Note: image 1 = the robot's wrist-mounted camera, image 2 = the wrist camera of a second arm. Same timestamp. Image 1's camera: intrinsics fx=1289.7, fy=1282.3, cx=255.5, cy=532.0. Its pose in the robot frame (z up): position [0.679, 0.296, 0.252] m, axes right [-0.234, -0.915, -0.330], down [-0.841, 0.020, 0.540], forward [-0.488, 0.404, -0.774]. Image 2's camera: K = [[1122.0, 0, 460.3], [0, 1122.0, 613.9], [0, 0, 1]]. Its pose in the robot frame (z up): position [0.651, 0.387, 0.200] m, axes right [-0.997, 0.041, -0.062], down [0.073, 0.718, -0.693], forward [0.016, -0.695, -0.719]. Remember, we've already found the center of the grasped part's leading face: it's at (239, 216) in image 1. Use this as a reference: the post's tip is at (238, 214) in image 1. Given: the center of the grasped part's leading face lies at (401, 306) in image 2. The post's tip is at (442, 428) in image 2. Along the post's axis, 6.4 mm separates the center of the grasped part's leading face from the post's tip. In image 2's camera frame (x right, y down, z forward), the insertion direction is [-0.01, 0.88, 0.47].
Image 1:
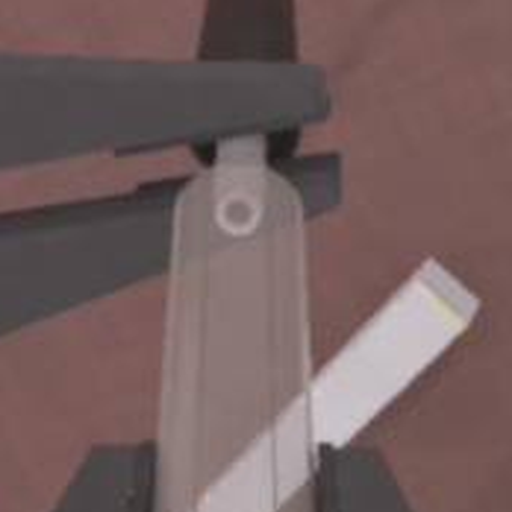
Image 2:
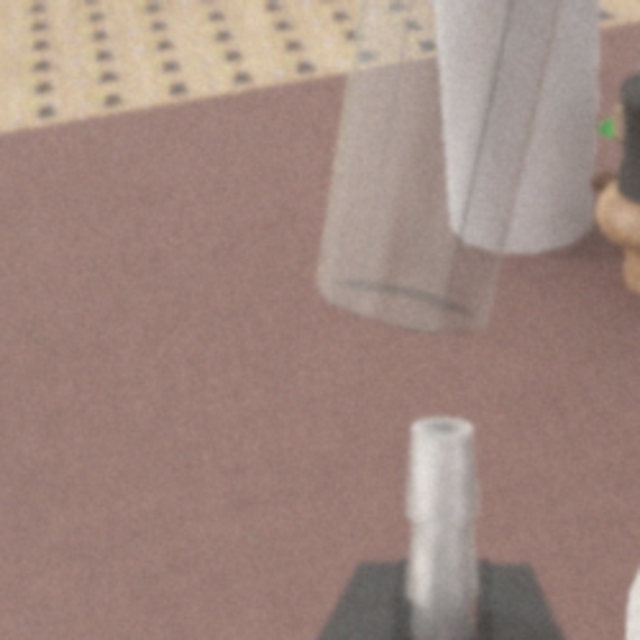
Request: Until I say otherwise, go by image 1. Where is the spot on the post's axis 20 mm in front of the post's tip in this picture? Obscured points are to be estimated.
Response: (231, 329)
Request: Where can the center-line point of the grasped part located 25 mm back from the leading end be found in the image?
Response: (235, 459)
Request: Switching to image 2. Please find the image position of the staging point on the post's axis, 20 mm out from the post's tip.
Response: (442, 17)
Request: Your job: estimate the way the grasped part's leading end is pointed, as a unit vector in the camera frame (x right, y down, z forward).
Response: [-0.22, 0.85, 0.49]
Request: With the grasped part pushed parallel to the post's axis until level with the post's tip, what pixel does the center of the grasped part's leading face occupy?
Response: (403, 423)
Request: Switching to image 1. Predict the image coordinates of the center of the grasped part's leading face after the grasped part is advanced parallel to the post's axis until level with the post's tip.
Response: (240, 185)
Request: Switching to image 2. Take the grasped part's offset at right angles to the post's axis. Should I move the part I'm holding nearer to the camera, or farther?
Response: I should move it nearer.
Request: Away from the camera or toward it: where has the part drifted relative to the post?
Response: Away from it
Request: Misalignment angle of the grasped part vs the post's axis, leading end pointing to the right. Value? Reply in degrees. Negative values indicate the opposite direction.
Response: -12.2
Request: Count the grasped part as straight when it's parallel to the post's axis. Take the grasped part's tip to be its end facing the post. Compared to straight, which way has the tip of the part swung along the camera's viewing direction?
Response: Away from the camera
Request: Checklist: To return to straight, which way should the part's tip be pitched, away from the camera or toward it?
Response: The tip should be pitched 2.4° toward the camera.
